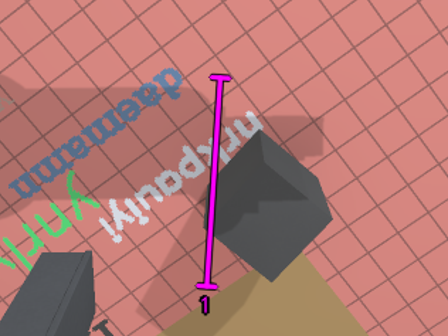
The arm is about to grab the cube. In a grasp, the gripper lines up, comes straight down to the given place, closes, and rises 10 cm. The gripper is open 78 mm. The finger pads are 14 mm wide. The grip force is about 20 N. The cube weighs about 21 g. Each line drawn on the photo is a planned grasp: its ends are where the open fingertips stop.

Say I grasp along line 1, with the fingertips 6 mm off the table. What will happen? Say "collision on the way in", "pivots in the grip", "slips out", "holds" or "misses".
slips out
